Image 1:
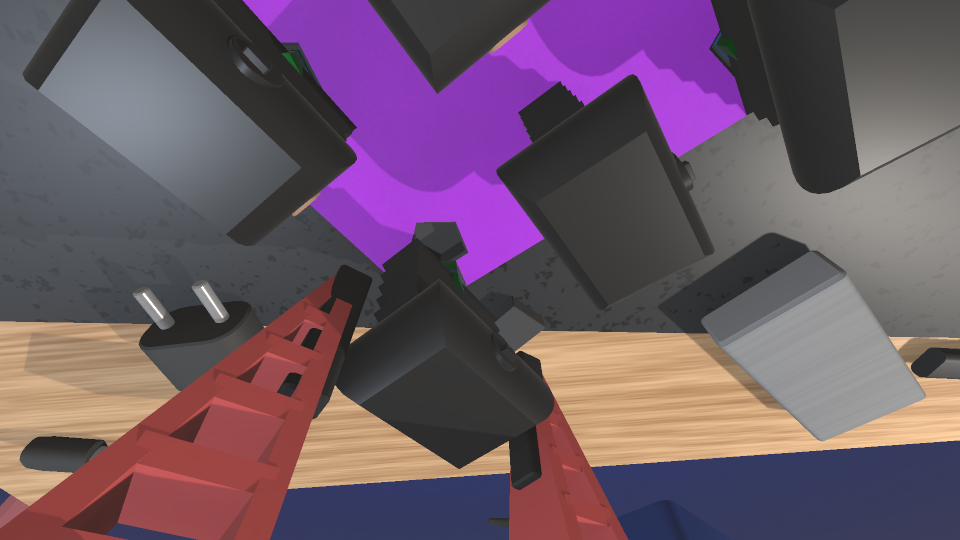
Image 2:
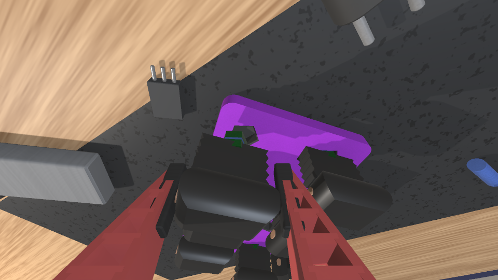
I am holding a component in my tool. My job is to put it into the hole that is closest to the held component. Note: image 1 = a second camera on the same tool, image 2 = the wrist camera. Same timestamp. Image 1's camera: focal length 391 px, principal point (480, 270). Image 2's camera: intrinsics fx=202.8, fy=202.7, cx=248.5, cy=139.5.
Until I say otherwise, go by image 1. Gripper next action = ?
Tilt the component's tail end 5 deg left and 4 deg to the far side, pivoting on its leading end. Shift the component 2.1 mm left and 6.3 mm to the near side. Then guide it straight in.
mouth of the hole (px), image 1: (437, 244)
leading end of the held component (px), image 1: (441, 277)
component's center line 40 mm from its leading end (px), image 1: (450, 381)
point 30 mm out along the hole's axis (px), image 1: (430, 311)
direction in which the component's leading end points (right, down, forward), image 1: [-0.13, -0.52, 0.85]
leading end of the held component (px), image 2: (234, 138)
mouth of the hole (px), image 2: (243, 136)
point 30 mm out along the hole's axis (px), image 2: (241, 174)
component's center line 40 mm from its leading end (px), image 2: (225, 206)
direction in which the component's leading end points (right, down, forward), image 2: [0.05, -0.71, 0.71]
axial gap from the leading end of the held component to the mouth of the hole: 7.8 mm
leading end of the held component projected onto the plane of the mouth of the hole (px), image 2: (235, 130)
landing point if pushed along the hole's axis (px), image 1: (443, 262)
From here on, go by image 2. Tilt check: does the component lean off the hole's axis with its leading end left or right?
right
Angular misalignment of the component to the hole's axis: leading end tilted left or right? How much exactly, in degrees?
right, 2 deg
